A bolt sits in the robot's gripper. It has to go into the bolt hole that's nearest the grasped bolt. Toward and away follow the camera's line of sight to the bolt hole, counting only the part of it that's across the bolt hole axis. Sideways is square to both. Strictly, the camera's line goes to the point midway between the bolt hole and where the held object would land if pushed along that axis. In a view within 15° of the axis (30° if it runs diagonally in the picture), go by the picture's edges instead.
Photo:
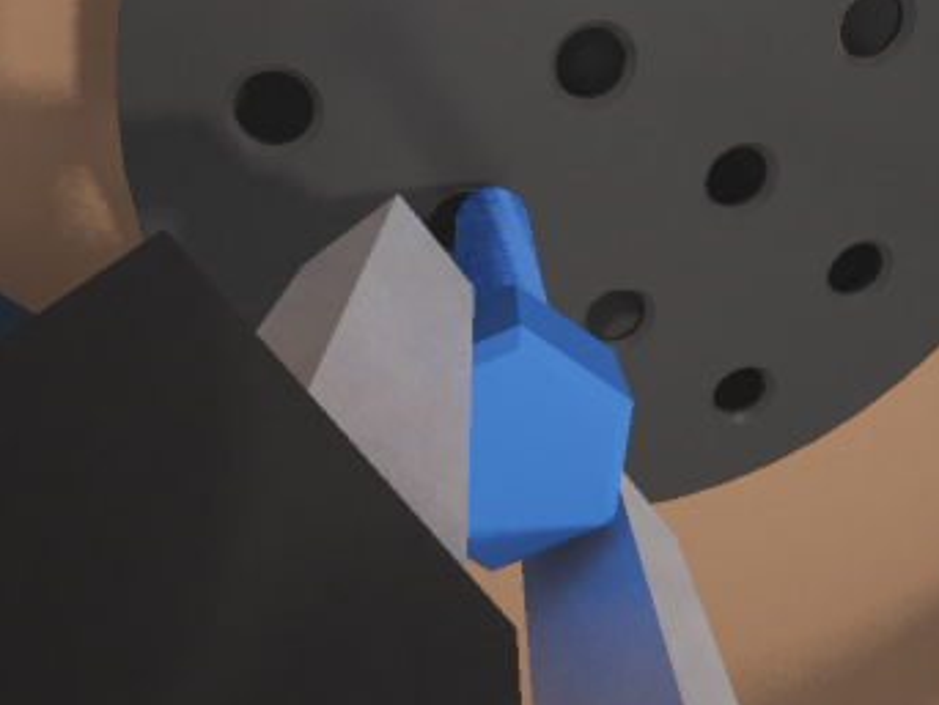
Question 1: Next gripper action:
Tilt the bolt's back end 6 deg to the right and 16 deg further from the camera, pivoting on its tip. Move the bolt 6 mm to the left and 3 mm further from the camera. Then guide it straight in.

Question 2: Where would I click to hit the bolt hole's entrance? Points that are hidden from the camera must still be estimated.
x=465, y=227

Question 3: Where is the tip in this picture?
x=492, y=220

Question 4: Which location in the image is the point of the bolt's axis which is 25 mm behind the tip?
x=493, y=253

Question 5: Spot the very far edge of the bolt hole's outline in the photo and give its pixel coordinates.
x=477, y=255

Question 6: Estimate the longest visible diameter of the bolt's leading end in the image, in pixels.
65

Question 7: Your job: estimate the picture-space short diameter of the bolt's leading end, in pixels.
62

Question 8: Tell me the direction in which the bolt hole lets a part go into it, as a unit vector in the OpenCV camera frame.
[-0.20, -0.41, 0.89]

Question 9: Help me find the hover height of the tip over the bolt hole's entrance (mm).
7

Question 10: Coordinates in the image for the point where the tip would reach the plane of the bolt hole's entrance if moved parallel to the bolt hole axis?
x=485, y=206

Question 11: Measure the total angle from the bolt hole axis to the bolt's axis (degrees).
17
